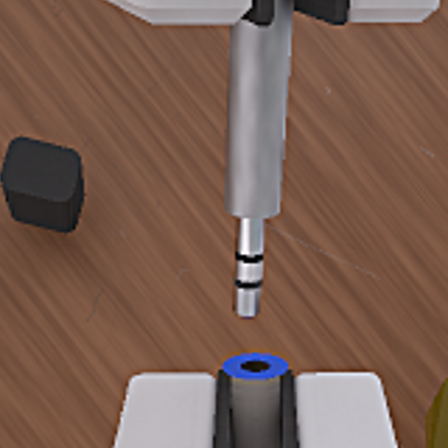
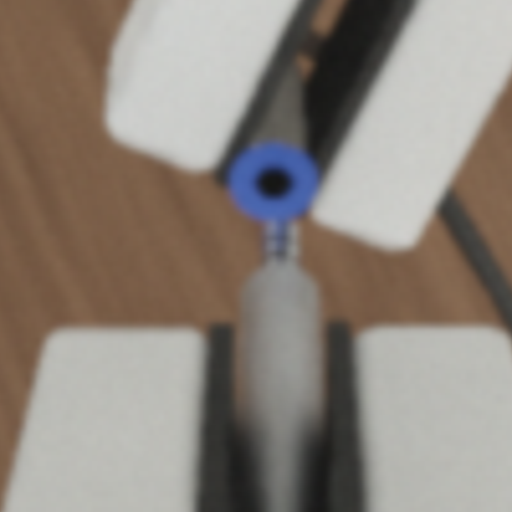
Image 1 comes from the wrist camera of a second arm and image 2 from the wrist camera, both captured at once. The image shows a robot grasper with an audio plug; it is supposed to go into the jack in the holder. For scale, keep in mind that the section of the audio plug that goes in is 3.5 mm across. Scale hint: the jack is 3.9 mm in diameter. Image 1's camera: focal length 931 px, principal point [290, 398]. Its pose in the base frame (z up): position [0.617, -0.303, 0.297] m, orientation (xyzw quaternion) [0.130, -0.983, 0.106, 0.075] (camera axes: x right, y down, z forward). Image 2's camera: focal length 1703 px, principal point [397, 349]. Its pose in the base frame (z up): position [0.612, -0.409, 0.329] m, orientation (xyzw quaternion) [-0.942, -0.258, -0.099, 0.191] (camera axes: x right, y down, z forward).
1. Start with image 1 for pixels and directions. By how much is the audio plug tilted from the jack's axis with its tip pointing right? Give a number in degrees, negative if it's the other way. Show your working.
Tip at [246, 313]
30 mm back along its center line: [258, 71]
If it were straight, that would be at [243, 66]
The difference has a component of 15.6 px right
At about 8.84 px/mm, that's 15.6 / 8.84 = 1.8 mm
Its back end leans asin(1.8 / 30) = 3° that way, so its tip points left
=> -3
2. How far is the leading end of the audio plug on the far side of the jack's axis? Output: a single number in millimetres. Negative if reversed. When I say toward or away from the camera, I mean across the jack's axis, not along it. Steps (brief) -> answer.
Image 1: tip at [246, 313], jack at [255, 366]
Image 2: tip at [279, 232], jack at [274, 183]
Let g be the gap along the axis, d the offset away from image 1's camera, and s the offset to the right in image 1
s ≈ -1.1 mm
In image 1 it looks 6.7 mm out along the axis: 0.92 g + 0.4 d = 6.7
In image 2 it looks 4.7 mm out along the axis: 0.49 g + 0.78 d - 0.38 s = 4.7
Solving: g = 6.7 mm, d = 1.3 mm
=> 1.3
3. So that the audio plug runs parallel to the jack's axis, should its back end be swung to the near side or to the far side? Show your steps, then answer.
If it were straight, the audio plug would be seen about 70° from end-on
It's seen about 64° from end-on
Its back end leans 70 - 64 = 6° to the near side, so its tip points to the far side
=> Far side
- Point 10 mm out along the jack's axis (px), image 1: [254, 293]
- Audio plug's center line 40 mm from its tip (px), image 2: [280, 457]
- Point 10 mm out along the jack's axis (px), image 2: [275, 235]
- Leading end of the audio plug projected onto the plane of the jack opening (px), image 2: [278, 197]
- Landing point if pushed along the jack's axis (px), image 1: [246, 362]
